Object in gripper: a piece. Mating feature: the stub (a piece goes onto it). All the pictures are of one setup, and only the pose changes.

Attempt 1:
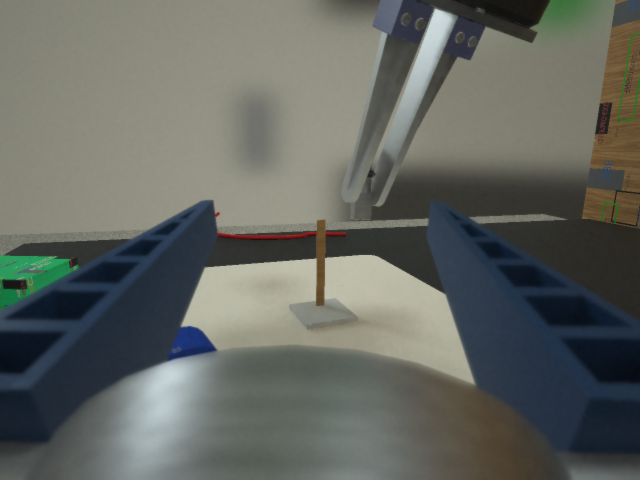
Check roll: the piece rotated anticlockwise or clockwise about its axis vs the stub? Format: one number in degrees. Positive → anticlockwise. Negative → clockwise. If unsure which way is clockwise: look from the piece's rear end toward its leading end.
0.0
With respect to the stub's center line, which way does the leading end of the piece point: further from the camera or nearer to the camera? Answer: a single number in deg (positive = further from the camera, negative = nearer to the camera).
-0.4
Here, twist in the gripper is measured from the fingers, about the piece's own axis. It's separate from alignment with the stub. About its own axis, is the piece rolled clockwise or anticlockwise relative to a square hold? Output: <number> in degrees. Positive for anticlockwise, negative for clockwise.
0.0
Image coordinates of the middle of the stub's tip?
(321, 219)

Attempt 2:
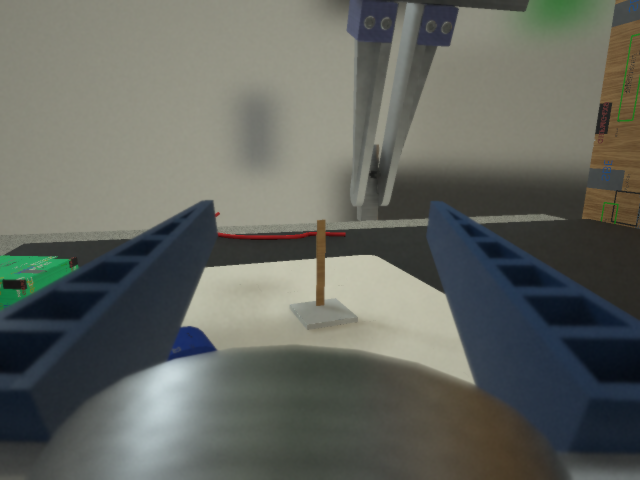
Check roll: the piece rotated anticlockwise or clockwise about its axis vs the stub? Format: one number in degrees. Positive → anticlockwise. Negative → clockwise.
-3.0
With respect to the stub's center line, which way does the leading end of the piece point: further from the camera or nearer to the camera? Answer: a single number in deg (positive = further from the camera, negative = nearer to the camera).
0.0
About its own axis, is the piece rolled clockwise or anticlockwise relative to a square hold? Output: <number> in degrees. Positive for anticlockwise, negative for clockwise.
7.8
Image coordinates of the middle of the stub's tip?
(321, 219)

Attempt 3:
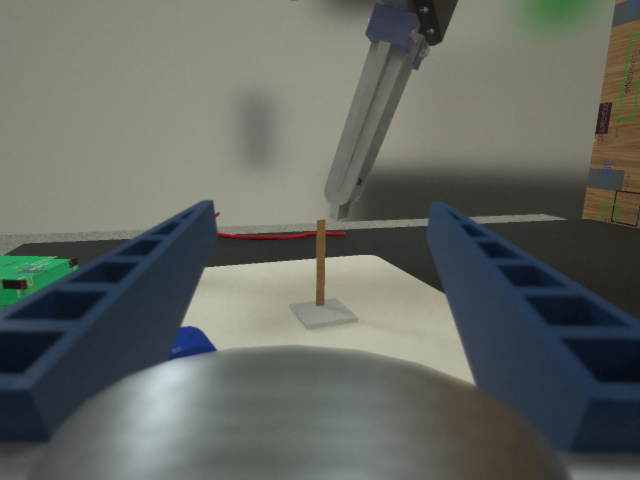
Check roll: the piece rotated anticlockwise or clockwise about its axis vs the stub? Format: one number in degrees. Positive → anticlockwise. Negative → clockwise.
25.4
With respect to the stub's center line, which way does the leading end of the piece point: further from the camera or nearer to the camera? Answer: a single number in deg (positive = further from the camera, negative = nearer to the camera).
13.4
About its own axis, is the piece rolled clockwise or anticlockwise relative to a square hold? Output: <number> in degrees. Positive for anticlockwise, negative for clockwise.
-20.6
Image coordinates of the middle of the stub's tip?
(321, 219)

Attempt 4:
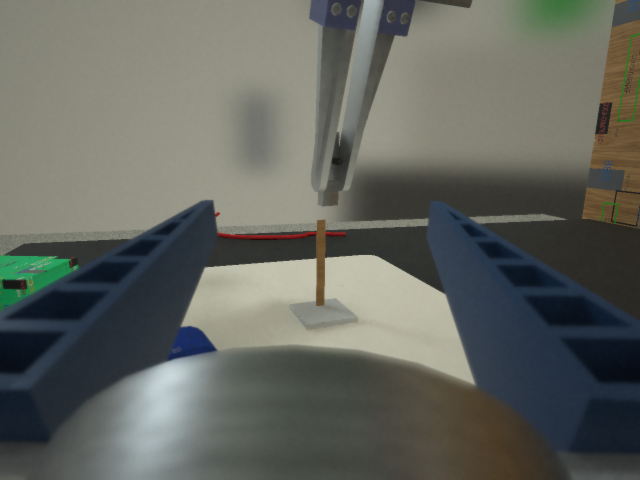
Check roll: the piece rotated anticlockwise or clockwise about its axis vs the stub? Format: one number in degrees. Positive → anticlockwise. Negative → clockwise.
10.4
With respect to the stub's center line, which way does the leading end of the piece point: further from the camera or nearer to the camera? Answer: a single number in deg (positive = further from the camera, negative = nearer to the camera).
1.7
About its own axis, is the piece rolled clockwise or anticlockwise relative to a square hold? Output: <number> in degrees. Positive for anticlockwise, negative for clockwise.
10.4
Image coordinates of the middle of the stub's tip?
(321, 219)

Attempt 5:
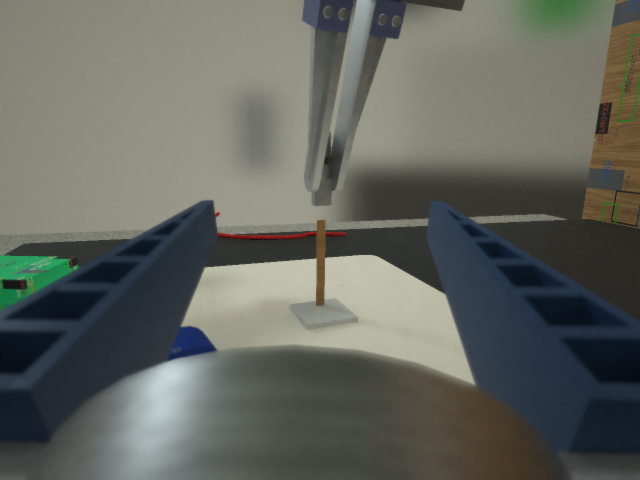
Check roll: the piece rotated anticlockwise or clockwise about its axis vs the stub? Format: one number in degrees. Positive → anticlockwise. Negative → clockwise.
0.0
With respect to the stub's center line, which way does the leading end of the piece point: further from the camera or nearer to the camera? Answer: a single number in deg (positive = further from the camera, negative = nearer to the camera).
0.0
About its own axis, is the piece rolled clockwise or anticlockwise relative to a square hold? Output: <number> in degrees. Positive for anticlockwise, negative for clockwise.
0.0
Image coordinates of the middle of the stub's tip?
(321, 219)
